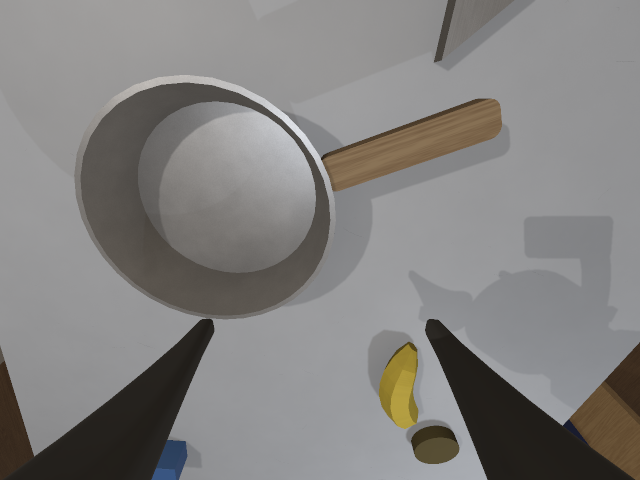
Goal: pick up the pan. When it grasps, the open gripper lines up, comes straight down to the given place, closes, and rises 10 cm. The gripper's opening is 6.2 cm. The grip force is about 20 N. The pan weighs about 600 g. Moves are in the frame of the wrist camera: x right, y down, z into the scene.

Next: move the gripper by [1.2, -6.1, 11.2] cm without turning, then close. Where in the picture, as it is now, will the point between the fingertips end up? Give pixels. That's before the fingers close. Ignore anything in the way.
[337, 185]

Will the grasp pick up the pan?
No

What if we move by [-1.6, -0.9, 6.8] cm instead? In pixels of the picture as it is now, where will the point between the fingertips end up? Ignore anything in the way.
[288, 270]

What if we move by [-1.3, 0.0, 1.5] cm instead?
[282, 313]

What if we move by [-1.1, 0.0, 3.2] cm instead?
[292, 302]
